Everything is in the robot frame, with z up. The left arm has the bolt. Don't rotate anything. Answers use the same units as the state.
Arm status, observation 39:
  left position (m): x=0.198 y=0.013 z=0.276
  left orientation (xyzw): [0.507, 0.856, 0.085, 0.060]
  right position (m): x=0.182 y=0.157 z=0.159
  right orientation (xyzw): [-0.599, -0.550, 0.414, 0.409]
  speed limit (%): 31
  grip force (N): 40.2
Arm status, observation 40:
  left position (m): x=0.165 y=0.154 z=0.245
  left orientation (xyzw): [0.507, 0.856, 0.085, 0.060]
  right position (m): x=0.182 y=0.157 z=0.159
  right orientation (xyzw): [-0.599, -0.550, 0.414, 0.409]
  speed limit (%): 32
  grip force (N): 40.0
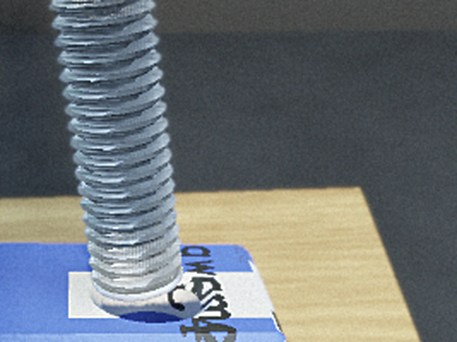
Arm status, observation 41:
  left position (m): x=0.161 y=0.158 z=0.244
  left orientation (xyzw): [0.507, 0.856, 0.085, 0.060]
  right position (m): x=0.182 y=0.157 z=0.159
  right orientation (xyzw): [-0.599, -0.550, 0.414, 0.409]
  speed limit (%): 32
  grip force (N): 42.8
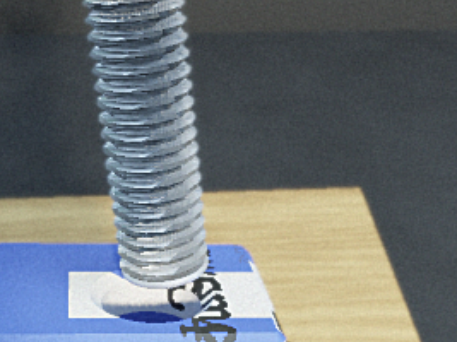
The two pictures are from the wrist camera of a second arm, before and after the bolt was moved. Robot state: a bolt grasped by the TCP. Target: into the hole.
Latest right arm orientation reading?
[-0.599, -0.550, 0.414, 0.409]

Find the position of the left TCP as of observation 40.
x=0.165 y=0.154 z=0.245
